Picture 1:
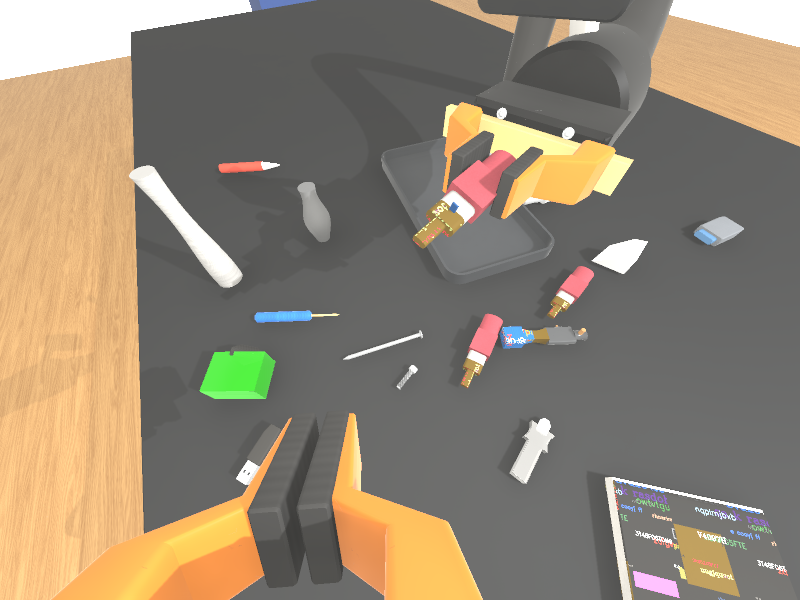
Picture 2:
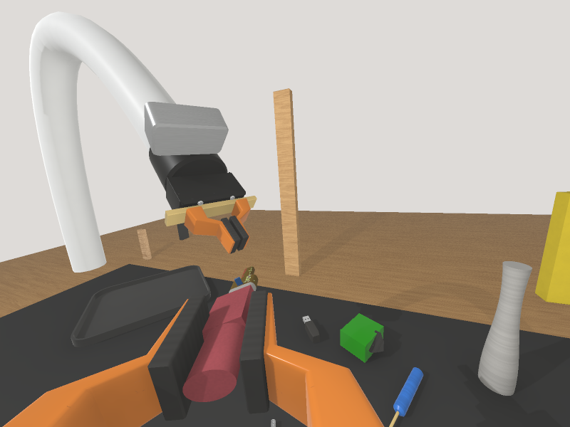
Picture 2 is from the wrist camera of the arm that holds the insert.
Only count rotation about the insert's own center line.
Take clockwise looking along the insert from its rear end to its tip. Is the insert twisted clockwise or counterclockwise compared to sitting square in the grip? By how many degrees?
20 deg counterclockwise

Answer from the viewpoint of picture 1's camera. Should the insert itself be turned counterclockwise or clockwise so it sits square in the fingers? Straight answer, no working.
Counterclockwise

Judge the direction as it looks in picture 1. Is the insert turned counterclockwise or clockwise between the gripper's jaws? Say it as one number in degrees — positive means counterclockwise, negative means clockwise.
-20
